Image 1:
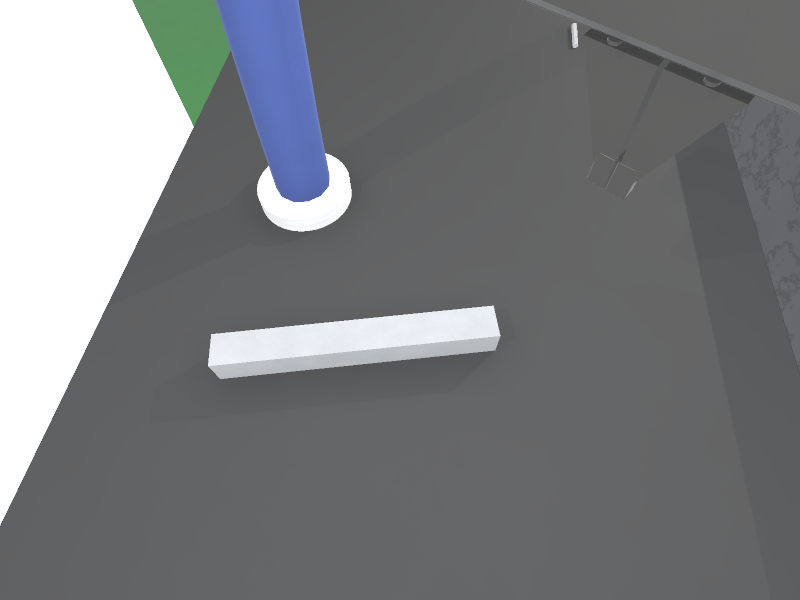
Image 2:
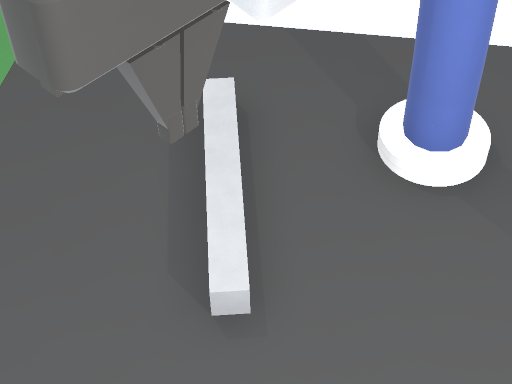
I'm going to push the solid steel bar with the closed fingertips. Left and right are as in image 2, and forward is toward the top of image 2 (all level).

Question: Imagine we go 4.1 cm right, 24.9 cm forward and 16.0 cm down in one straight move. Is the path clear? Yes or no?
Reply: Yes
